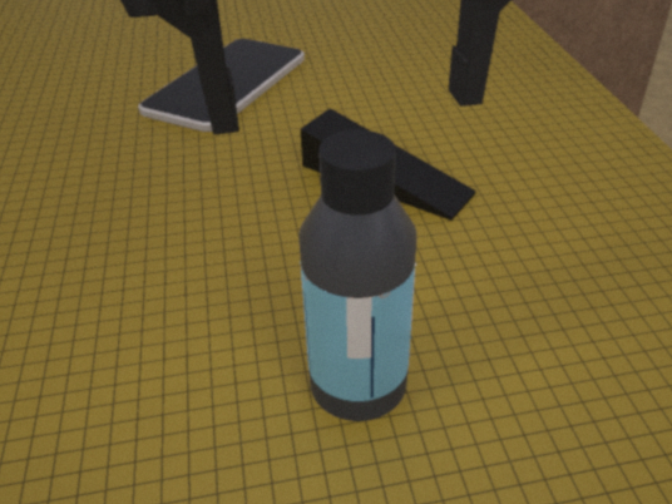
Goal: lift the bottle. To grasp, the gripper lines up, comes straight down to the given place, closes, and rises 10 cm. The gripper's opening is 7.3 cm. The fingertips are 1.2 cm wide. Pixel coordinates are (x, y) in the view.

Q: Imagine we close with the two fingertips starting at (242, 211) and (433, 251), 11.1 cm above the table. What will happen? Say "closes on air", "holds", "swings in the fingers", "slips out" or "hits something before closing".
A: closes on air
